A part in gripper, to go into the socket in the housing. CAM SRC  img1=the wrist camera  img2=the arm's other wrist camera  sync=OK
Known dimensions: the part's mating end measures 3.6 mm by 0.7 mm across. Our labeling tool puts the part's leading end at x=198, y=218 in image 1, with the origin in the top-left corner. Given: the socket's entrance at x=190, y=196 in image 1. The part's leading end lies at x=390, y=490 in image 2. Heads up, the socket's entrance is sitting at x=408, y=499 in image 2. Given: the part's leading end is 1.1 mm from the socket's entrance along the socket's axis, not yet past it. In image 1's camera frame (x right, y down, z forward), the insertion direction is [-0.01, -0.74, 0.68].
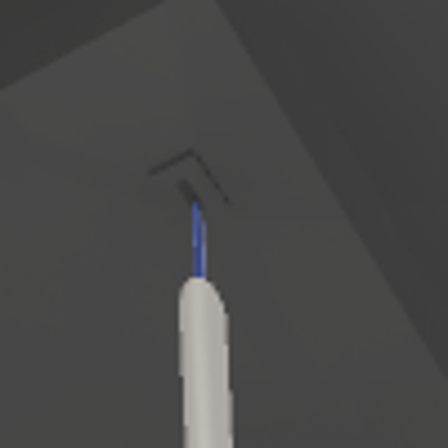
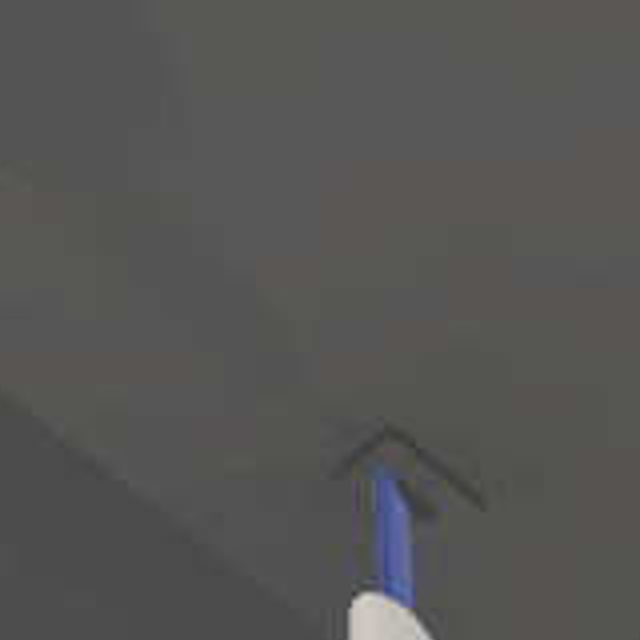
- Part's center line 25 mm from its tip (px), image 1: x=207, y=403
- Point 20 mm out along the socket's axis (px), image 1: x=200, y=342
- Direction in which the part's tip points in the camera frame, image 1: [0.00, -0.72, 0.69]
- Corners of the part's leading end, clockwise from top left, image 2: x=371, y=469, x=383, y=465, x=409, y=510, x=397, y=514
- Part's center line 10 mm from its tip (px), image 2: x=396, y=601
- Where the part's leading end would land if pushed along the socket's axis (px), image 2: x=390, y=478
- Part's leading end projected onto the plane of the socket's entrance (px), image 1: x=197, y=211
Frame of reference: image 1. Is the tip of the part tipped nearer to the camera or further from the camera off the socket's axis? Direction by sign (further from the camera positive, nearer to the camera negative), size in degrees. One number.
1
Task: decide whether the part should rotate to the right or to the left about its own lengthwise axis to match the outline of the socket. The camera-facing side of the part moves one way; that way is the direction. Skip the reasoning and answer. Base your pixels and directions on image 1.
Left
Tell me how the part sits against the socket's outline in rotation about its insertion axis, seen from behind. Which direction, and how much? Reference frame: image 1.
Clockwise, 21 degrees
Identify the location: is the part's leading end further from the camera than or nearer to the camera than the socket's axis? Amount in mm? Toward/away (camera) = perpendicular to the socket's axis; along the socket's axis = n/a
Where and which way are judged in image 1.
Further, 2 mm
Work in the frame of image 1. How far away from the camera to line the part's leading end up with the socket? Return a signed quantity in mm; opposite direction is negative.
-2
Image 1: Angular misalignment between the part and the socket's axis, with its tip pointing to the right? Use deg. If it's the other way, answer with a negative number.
1
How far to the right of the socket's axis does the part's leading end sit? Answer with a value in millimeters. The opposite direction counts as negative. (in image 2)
-1
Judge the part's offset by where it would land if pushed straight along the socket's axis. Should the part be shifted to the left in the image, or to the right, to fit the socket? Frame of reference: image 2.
It should be shifted to the right.
